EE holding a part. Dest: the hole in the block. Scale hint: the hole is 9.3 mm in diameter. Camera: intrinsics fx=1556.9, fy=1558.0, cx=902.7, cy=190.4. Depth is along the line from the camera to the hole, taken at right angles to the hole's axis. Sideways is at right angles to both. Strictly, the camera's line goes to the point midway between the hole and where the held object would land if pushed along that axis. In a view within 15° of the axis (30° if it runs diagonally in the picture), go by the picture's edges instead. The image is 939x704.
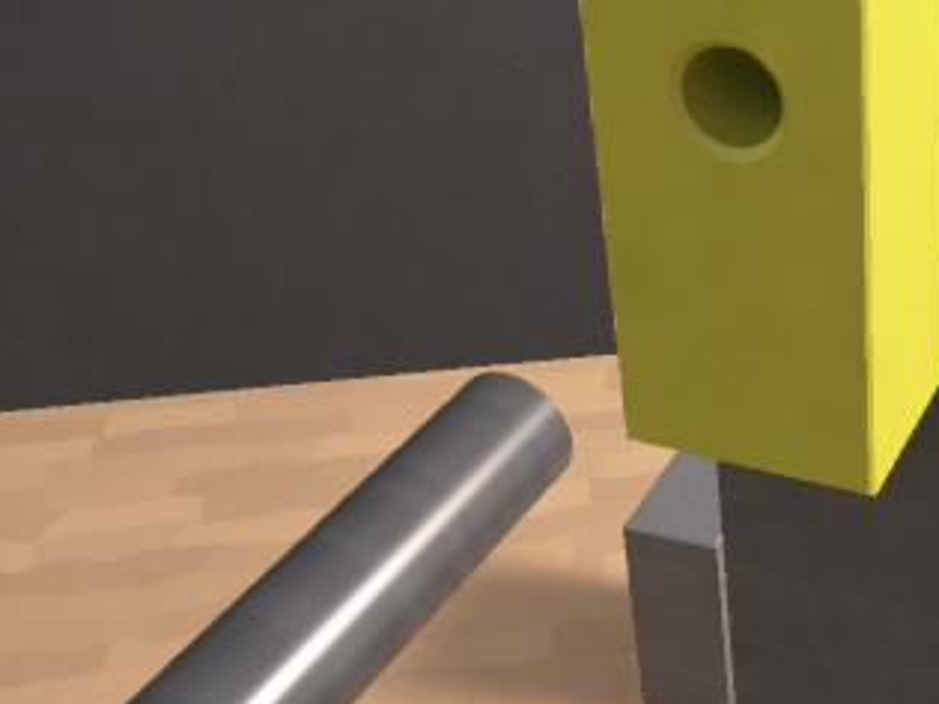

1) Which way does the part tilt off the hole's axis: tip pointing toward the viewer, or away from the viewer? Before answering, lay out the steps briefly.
If it were straight, the part would be seen about 50° from end-on
It's seen about 52° from end-on
Its rear end leans 52 - 50 = 2° away from the viewer, so its tip points toward the viewer
=> toward
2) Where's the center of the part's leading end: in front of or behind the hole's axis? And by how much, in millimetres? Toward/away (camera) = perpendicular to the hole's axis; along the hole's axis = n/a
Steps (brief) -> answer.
Tip at [516, 426], hole at [726, 102]
Gap along the axis ≈ 34.4 mm
Pushed straight in, it lands at [733, 194]
Its miss has a component of 61.3 px away from the viewer
Scale that way ≈ 9.42 px/mm
Offset = 61.3 / 9.42 = 6.5 mm
=> 6.5 mm behind
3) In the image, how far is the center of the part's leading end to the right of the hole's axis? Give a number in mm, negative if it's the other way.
5.8
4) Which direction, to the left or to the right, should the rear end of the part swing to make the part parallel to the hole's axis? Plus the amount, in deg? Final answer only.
1 deg right
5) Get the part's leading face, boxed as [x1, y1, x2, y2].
[461, 371, 573, 479]
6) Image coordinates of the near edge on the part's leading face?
[547, 396]
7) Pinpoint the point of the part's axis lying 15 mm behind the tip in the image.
[372, 572]
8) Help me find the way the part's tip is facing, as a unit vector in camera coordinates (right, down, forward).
[0.37, -0.46, 0.80]
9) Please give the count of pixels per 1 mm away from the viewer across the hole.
9.7
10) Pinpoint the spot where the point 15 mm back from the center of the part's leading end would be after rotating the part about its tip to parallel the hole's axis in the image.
[380, 571]
